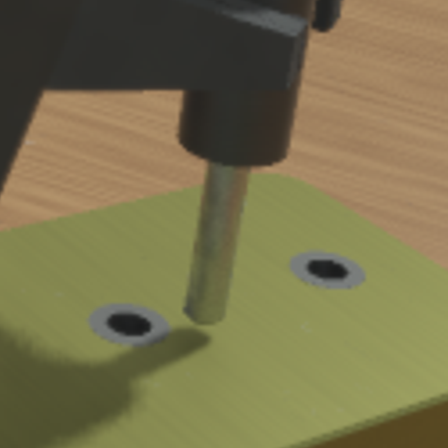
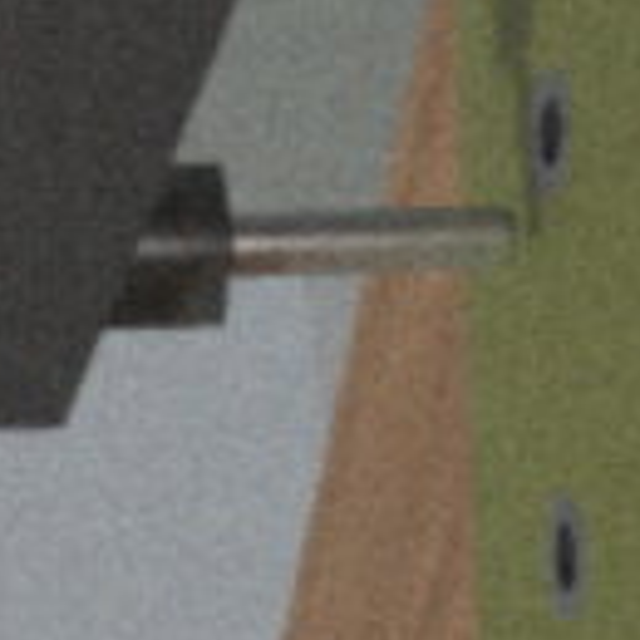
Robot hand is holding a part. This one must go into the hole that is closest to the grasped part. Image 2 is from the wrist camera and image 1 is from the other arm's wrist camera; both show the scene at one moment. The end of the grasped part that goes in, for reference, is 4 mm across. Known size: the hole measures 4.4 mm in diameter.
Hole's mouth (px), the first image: (128, 324)
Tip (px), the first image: (203, 318)
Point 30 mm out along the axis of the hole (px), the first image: (172, 23)
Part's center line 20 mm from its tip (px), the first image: (235, 122)
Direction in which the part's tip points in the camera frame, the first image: [-0.10, 0.86, 0.50]
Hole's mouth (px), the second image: (551, 131)
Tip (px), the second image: (511, 237)
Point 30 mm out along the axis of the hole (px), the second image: (47, 143)
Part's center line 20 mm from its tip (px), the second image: (188, 245)
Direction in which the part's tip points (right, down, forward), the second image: [1.00, -0.03, 0.04]
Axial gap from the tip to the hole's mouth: 1.5 mm
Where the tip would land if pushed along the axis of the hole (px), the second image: (535, 236)
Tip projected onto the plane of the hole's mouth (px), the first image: (201, 331)
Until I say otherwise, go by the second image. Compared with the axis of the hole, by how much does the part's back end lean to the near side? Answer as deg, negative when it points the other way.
0
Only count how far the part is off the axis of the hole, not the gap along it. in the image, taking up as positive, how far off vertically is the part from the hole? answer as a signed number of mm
-6.2 mm
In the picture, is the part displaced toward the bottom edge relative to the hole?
Yes
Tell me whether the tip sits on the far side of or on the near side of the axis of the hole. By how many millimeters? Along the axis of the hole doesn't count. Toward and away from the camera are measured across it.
Far side, 2.9 mm
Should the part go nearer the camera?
Yes
